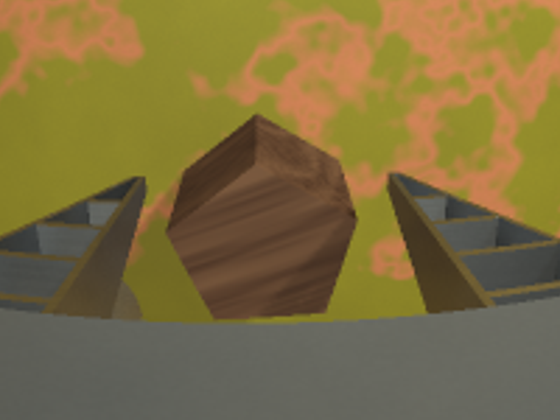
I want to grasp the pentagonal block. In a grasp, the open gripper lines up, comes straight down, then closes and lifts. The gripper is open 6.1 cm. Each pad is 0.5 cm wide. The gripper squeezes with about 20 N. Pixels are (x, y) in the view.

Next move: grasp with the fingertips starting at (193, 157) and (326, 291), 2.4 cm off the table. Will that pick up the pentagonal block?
Yes
